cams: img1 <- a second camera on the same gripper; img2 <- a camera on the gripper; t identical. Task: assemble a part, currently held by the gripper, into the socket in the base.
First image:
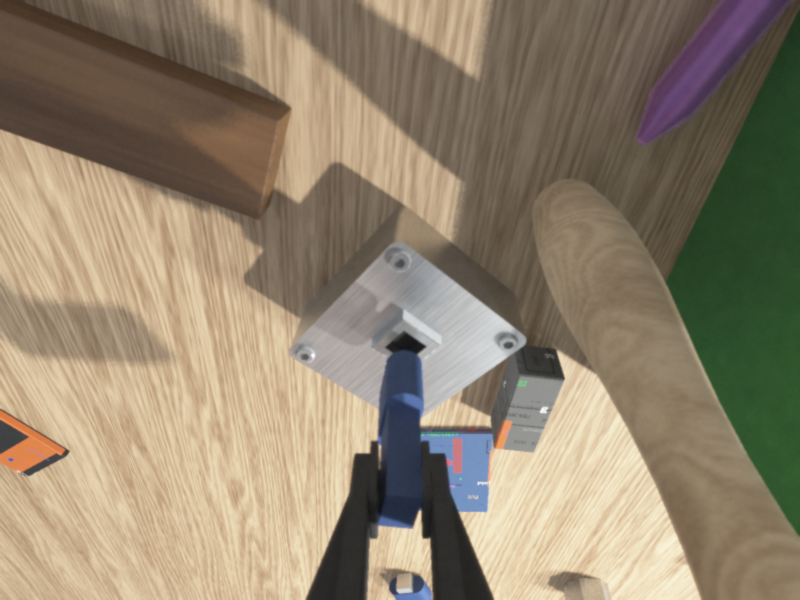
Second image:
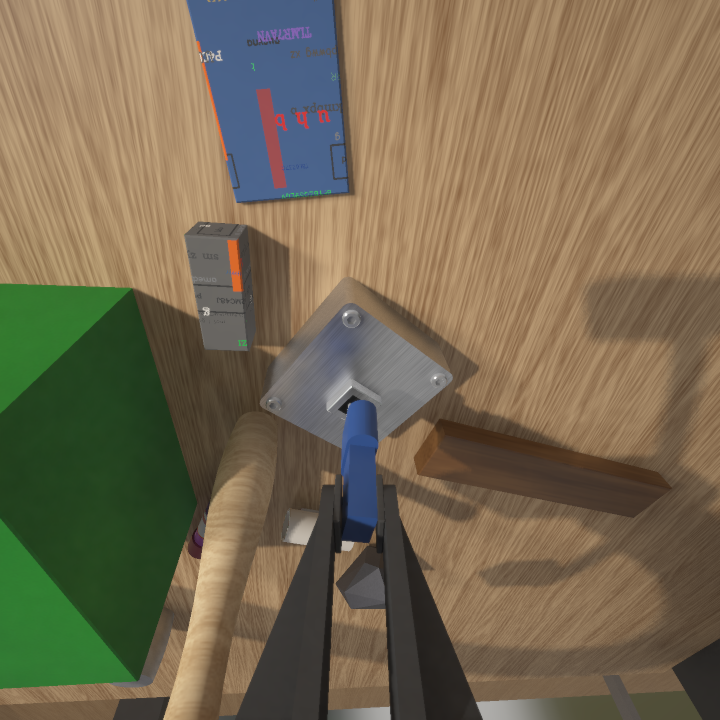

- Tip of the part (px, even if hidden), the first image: (399, 367)
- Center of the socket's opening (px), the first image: (405, 347)
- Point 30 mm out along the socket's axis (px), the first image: (400, 417)
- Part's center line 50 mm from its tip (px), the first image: (399, 510)
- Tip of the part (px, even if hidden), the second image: (359, 413)
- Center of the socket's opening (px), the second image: (354, 407)
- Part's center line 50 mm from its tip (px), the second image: (359, 528)
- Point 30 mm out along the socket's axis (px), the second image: (358, 463)
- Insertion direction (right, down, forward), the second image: [-0.06, -0.58, 0.82]
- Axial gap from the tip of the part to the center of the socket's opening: 6.7 mm
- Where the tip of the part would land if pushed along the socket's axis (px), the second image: (358, 402)
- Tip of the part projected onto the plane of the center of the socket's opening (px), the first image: (401, 353)
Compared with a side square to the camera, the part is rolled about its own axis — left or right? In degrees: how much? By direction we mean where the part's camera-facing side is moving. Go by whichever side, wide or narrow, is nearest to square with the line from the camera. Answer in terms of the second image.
Right, 9.8 degrees
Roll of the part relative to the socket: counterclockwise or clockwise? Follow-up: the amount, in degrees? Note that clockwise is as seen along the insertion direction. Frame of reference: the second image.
Counterclockwise, 30.2 degrees
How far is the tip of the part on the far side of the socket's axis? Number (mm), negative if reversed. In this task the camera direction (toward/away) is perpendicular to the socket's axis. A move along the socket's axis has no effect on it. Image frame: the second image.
-2.8
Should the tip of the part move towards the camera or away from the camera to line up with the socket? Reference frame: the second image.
Away
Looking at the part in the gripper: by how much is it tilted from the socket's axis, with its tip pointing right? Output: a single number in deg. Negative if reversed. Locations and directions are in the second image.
+3.5
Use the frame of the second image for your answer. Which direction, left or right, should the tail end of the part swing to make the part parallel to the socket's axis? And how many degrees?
Right, 3.5 degrees
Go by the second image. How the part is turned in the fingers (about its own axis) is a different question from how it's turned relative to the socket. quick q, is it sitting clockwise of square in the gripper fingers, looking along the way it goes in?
yes
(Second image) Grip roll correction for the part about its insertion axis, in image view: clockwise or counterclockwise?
counterclockwise
